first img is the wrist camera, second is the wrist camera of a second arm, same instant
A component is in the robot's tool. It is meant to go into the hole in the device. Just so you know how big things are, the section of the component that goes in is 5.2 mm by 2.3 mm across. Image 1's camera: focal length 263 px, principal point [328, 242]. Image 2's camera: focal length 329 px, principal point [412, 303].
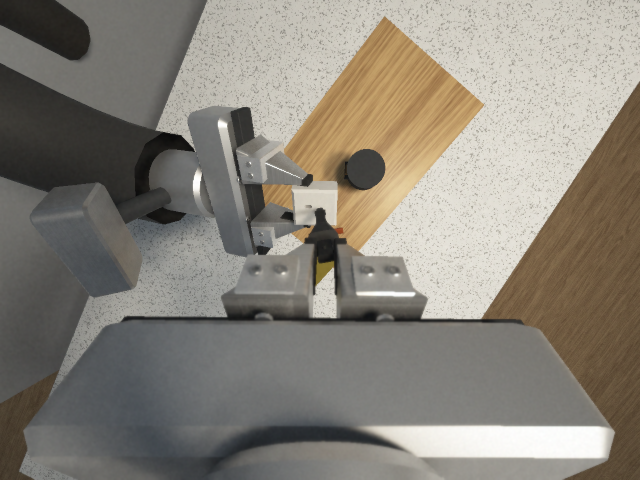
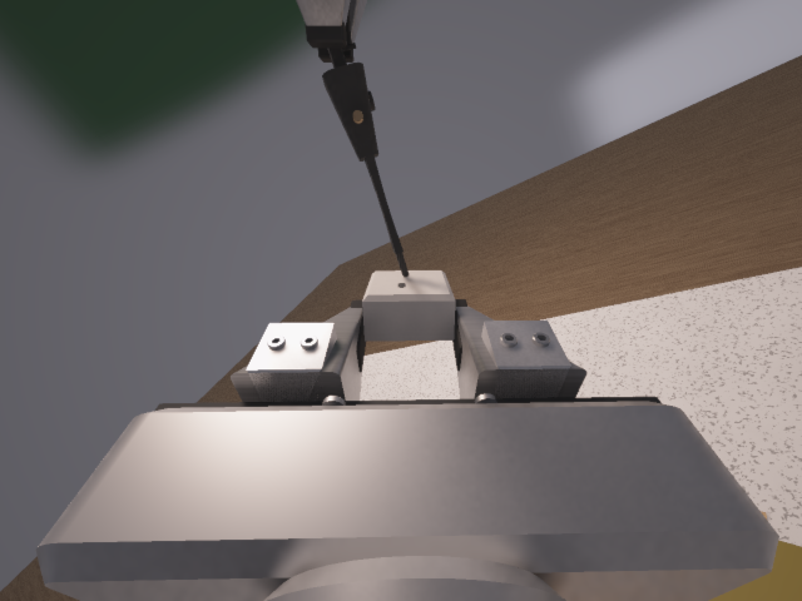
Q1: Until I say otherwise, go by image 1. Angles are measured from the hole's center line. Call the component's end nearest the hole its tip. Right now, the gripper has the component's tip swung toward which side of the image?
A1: Left

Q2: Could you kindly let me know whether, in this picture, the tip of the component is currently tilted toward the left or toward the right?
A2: The tip is tilted toward the left.

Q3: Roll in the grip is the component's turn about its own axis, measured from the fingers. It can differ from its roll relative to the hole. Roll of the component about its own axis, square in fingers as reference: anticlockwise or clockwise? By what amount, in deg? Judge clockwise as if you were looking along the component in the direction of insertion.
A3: Can't tell exactly from this view: probably between 1.0° anticlockwise and 34.0° anticlockwise. A closer look or another angle would help.

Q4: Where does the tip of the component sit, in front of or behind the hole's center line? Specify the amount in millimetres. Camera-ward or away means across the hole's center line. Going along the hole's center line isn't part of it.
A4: Behind, 0.7 mm

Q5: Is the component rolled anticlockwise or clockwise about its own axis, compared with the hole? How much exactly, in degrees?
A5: Unclear from this view: somewhere between 17.0° clockwise and 16.0° anticlockwise. I'd look again from closer, or from another side.

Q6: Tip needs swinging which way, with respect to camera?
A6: Toward the camera.

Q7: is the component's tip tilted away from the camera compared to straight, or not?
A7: yes
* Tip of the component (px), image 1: [319, 209]
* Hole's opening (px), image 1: [308, 206]
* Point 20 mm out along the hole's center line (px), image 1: [306, 221]
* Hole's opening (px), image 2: [401, 285]
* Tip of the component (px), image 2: [406, 275]
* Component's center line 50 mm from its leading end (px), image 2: [361, 133]
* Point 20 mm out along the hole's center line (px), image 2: [400, 227]
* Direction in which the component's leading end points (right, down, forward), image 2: [0.29, 0.91, 0.30]
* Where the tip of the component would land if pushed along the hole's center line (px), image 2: [406, 278]
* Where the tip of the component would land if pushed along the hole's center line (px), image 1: [319, 208]

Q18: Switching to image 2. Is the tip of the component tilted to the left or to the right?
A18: The tip is tilted to the right.

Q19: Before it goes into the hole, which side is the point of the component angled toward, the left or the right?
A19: It's angled toward the right.
